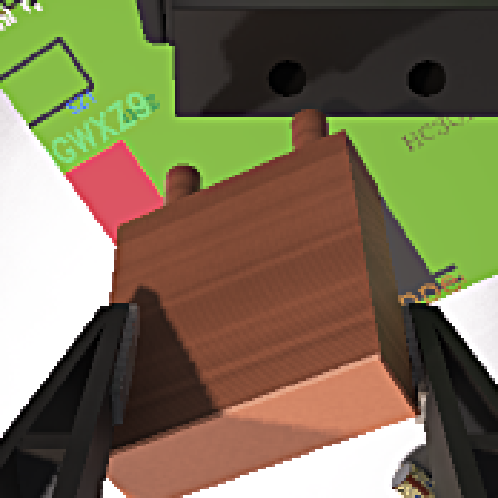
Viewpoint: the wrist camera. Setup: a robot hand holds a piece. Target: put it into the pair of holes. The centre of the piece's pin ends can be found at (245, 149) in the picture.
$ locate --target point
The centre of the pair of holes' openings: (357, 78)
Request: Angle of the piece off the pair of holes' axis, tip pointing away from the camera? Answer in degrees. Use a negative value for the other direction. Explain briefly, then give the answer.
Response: If it were straight, the piece would be seen about 25° from end-on
It's seen about 37° from end-on
Its rear end leans 37 - 25 = 12° farther from the camera, so its tip points closer to the camera
Answer: -12
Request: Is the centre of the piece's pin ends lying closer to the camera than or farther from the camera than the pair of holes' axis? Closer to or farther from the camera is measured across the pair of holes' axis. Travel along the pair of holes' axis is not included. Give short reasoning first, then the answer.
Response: Tip at (245, 149), pair of holes at (357, 78)
Gap along the axis ≈ 7.1 mm
Pushed straight in, it lands at (246, 131)
Its miss has a component of 43.9 px farther from the camera
Scale that way ≈ 5.75 px/mm
Offset = 43.9 / 5.75 = 7.6 mm
Answer: Farther
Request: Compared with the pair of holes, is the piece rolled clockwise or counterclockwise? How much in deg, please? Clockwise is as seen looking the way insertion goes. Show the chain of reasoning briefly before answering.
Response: Across its tip, its midline runs from (168, 183) to (325, 115)
Matched to the pair of holes, that would run from (156, 151) to (333, 148)
So it's rolled about 27° counterclockwise
Answer: 27° counterclockwise
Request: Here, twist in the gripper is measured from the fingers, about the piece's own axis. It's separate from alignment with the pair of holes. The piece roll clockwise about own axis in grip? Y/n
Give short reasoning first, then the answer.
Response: Across its tip, its midline runs from (168, 183) to (325, 115)
Square in the fingers, that would run from (156, 151) to (333, 148)
So it's rolled about 27° counterclockwise
Answer: No
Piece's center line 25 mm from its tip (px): (248, 259)
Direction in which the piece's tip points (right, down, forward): [-0.03, -0.58, 0.81]
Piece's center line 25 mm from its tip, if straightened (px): (241, 229)
